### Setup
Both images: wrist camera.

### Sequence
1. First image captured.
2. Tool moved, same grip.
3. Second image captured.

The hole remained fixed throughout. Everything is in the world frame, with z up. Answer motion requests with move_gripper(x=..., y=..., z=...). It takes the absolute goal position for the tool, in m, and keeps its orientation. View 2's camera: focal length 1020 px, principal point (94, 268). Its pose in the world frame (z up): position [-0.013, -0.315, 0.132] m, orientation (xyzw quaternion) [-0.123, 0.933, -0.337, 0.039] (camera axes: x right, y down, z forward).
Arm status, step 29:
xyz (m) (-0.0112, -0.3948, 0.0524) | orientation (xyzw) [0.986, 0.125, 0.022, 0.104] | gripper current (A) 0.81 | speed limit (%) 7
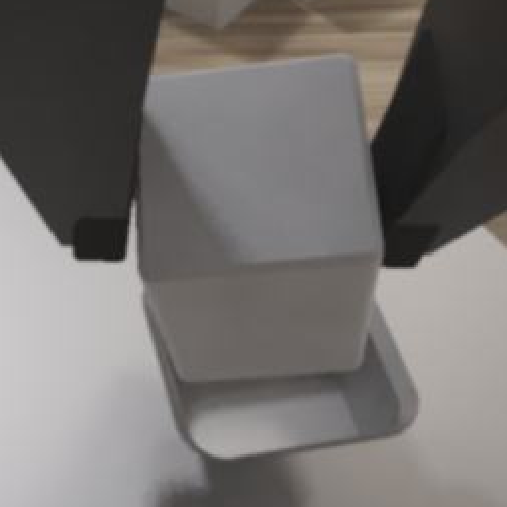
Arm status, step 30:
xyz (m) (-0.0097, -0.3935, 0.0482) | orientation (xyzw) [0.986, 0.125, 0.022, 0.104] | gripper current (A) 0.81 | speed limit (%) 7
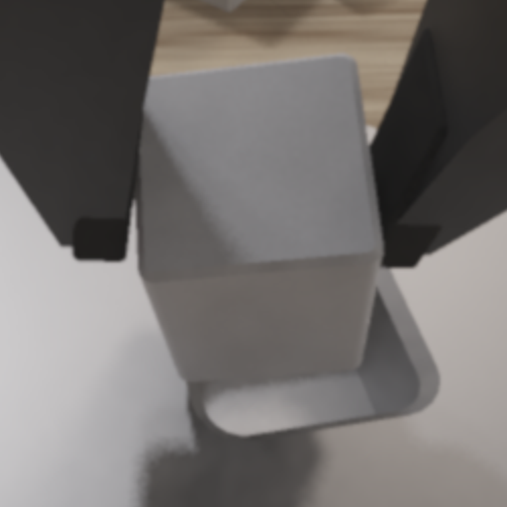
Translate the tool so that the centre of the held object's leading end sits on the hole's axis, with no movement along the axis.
move_gripper(x=-0.0146, y=-0.3963, z=0.0482)

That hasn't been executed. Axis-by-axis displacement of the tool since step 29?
(0.0015, 0.0013, -0.0042)

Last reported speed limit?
7%

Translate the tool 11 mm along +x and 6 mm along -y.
move_gripper(x=0.0013, y=-0.3995, z=0.0482)
